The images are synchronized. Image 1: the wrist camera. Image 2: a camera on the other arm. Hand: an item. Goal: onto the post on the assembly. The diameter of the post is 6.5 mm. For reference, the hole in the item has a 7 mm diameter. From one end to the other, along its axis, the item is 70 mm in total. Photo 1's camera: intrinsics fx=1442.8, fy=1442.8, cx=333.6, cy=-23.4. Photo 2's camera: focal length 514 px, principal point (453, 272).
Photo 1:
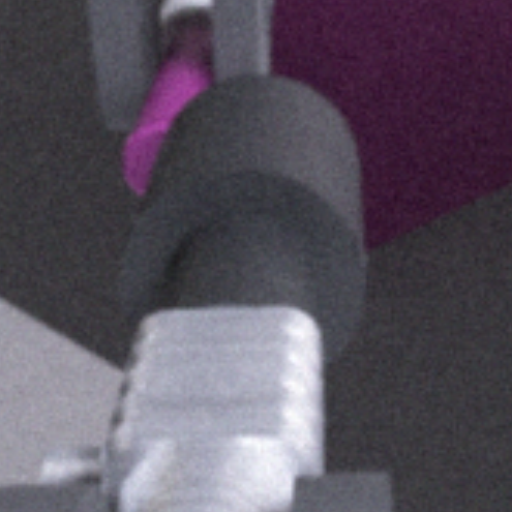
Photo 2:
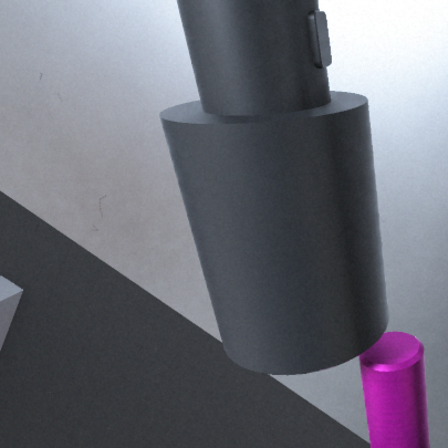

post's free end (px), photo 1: (162, 164)
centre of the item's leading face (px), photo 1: (258, 170)
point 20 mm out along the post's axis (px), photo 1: (128, 271)
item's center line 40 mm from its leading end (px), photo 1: (219, 454)
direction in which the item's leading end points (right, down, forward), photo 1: [0.00, -0.22, 0.98]
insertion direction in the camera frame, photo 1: [0.00, -0.22, 0.98]
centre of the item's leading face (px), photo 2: (309, 326)
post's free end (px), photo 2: (391, 347)
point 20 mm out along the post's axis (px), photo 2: (371, 145)
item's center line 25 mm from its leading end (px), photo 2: (257, 42)
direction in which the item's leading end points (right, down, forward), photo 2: [0.03, 0.89, 0.46]
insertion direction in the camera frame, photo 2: [0.03, 0.89, 0.46]
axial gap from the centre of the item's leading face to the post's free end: 2.9 mm
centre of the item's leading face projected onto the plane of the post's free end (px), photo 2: (313, 351)
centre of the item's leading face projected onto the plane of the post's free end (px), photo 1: (259, 157)
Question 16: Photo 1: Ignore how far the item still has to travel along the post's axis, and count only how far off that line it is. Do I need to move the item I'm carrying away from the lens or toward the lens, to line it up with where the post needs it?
I need to move it away from the lens.
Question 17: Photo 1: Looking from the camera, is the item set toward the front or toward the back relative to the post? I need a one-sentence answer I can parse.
It is set toward the front.
